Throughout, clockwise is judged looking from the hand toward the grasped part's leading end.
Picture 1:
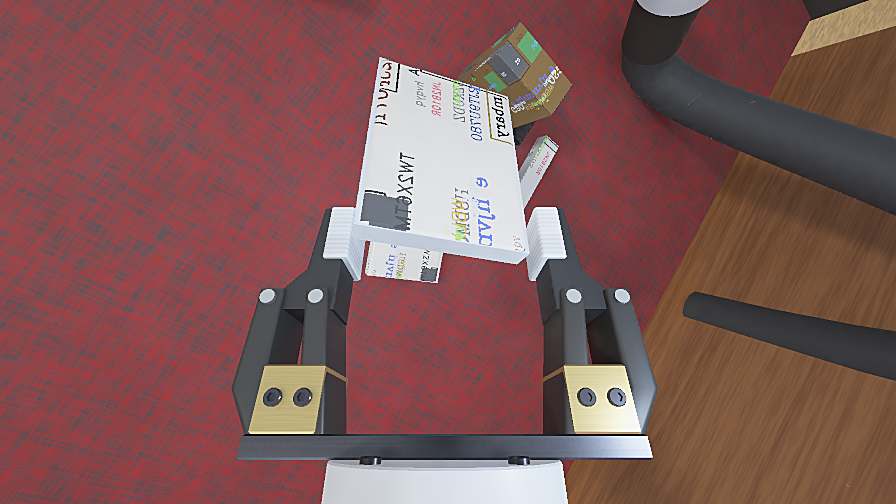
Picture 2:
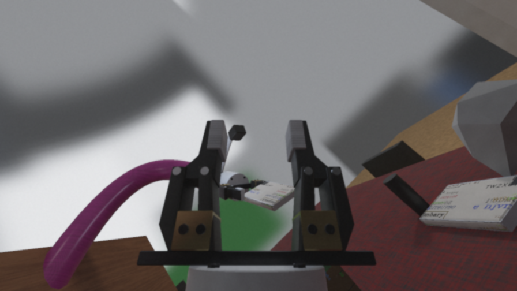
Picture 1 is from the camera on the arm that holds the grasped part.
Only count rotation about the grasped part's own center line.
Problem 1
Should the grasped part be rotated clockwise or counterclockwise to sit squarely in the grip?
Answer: Counterclockwise
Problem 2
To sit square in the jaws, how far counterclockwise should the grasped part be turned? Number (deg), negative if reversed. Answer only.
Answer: 19
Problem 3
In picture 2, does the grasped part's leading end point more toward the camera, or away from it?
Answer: Toward
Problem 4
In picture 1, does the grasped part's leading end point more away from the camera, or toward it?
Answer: Away
